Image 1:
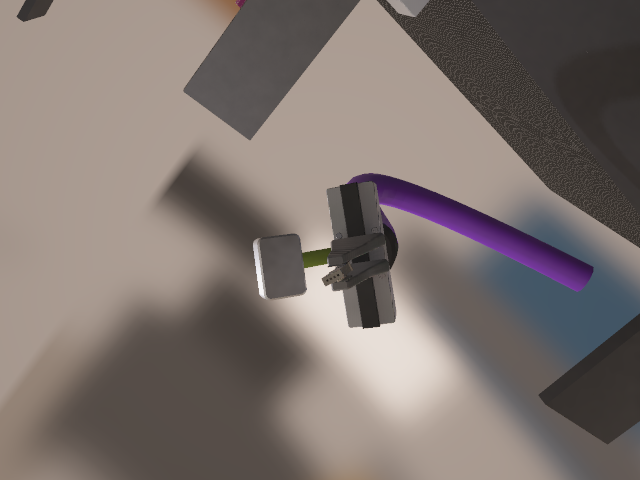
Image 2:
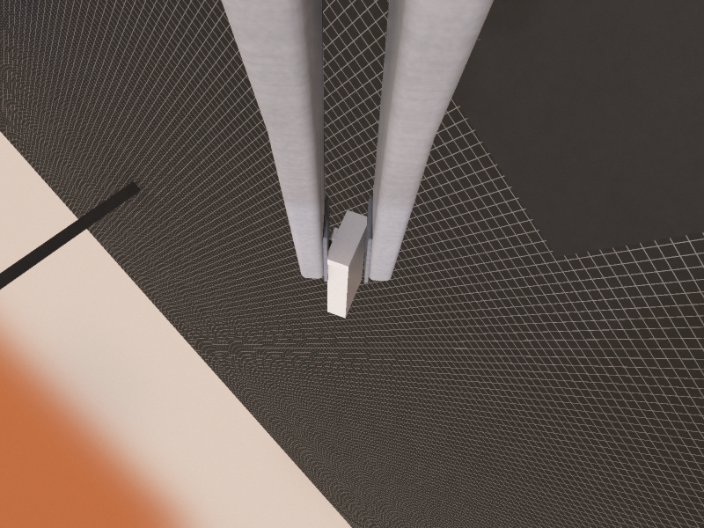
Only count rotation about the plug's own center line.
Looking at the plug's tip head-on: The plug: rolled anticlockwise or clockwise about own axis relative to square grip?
Anticlockwise
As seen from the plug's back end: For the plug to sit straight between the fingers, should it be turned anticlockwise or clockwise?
Anticlockwise
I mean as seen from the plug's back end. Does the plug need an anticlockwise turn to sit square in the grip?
Yes
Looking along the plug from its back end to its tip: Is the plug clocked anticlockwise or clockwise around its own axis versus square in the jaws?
Clockwise
